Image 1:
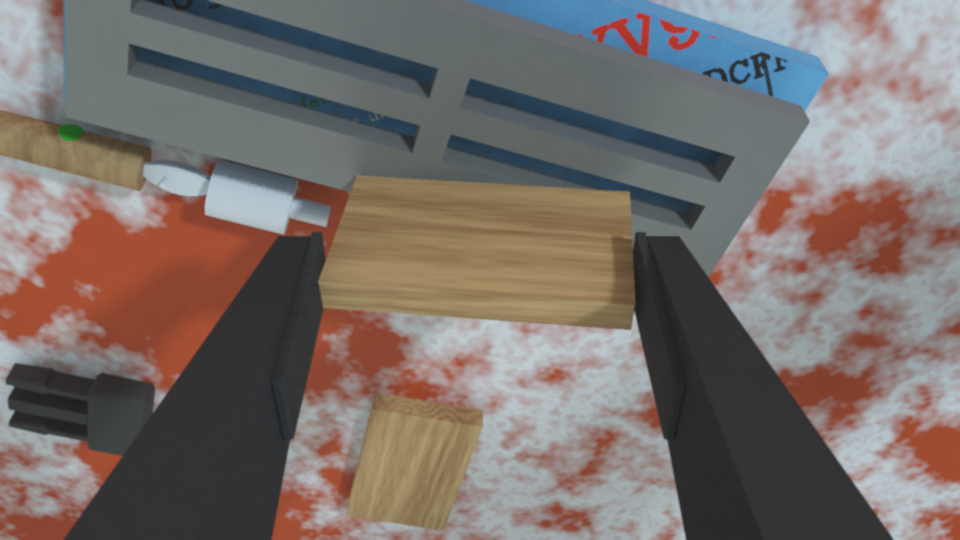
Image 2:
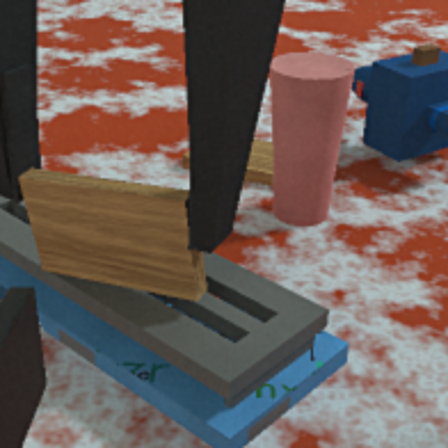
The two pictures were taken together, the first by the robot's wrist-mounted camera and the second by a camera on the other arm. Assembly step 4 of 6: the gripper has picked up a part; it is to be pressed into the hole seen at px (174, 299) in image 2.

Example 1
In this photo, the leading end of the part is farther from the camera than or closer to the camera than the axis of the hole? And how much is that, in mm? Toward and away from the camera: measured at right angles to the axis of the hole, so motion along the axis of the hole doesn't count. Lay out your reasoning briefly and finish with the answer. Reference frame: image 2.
Image 2: leading end at (122, 280), hole at (174, 299)
Image 1: leading end at (491, 195), hole at (575, 184)
Let g be the gap along the axis, d the offset away from image 2's camera, and s the offset to the right in image 2
s ≈ -16.7 mm
In image 2 it looks 7.0 mm out along the axis: 0.82 g + 0.58 d + 0.02 s = 7.0
In image 1 it looks 0.0 mm out along the axis: 0.57 g - 0.76 d - 0.3 s = 0.0
Solving: g = 2.8 mm, d = 8.7 mm
So: farther, 8.7 mm

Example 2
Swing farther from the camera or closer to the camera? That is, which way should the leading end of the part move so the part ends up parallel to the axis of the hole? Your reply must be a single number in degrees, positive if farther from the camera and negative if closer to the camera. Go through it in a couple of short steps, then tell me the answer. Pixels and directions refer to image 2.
If it were straight, the part would be seen about 56° from end-on
It's seen about 58° from end-on
Its back end leans 58 - 56 = 2° farther from the camera, so its leading end points closer to the camera
So: 2

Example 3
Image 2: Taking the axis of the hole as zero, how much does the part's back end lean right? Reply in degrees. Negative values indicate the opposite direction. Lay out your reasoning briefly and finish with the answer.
Leading end at (122, 280)
30 mm back along its center line: (106, 199)
If it were straight, that would be at (115, 199)
The difference has a component of 8.6 px left
At about 3.26 px/mm, that's 8.6 / 3.26 = 2.6 mm
Its back end leans asin(2.6 / 30) = 5° that way, so its leading end points right
So: -5

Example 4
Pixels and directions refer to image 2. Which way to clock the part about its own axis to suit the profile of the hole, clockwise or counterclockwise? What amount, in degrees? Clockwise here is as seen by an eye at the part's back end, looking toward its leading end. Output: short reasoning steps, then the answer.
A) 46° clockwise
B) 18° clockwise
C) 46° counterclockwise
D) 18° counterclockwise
Across its leading end, its midline runs from (48, 265) to (202, 296)
Matched to the hole, that would run from (67, 253) to (185, 311)
So it's rolled about 18° counterclockwise
So: B
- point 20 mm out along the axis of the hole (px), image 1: (582, 239)
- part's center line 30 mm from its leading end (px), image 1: (477, 287)
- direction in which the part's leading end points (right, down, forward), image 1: [0.10, -0.66, 0.74]
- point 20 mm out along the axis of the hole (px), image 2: (172, 247)
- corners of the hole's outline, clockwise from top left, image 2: (105, 269), (121, 261), (250, 332), (235, 343)
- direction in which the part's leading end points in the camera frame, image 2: [0.08, 0.82, 0.57]
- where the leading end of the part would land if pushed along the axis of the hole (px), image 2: (122, 287)
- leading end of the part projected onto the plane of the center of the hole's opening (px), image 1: (491, 188)

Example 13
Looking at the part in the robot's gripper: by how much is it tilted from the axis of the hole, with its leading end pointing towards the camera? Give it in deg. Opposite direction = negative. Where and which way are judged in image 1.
1
